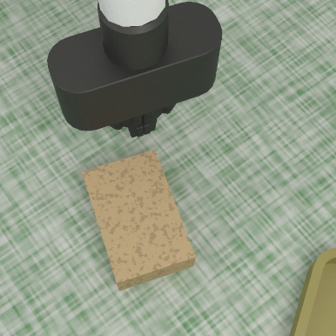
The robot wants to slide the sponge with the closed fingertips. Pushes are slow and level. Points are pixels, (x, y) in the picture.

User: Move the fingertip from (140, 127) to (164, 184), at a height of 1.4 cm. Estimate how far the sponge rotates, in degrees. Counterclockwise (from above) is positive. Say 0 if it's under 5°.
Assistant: -18
